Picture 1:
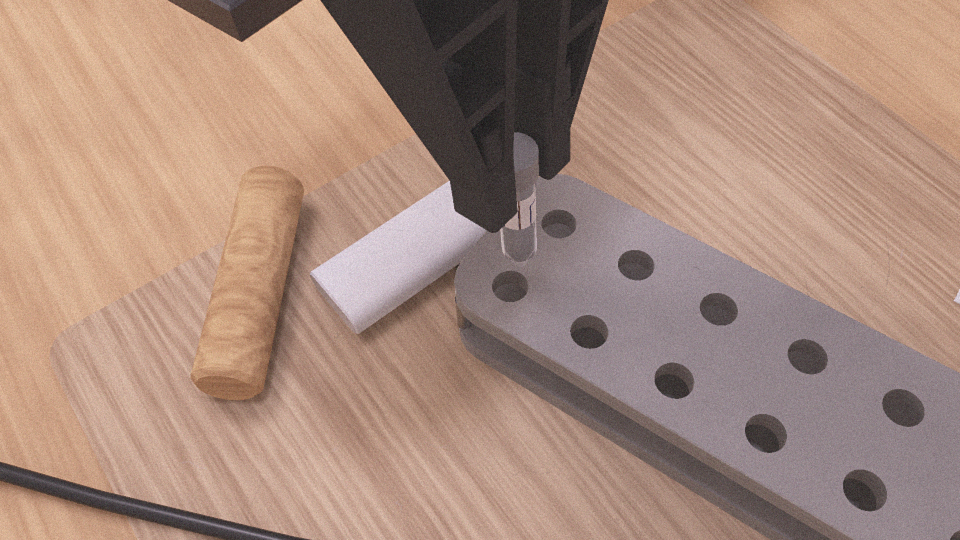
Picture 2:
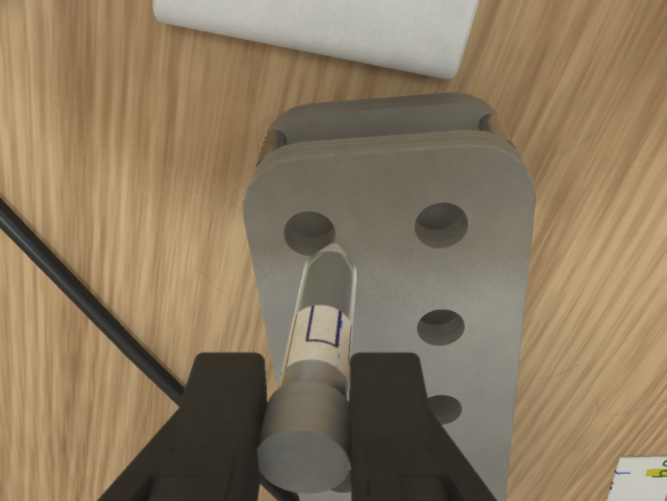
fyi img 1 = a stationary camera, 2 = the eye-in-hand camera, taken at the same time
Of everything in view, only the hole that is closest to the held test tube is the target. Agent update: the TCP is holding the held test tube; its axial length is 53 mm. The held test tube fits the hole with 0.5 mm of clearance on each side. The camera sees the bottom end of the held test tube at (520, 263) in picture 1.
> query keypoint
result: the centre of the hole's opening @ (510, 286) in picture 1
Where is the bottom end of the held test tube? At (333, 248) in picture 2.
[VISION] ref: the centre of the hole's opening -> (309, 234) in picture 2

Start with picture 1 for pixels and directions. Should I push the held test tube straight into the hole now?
No. Tilt the held test tube's back end 2 degrees to the right, pivoting on its tip. Shift the held test tube 3.0 mm to the left and 4.4 mm nearer to the camera. Then guide it straight in.
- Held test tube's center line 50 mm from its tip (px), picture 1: (513, 159)
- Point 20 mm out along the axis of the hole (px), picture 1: (510, 250)
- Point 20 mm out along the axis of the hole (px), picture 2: (302, 290)
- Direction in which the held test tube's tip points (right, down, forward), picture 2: [0.08, -0.53, 0.85]
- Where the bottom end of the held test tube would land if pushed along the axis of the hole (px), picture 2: (334, 233)
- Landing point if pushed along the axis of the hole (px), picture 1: (520, 274)
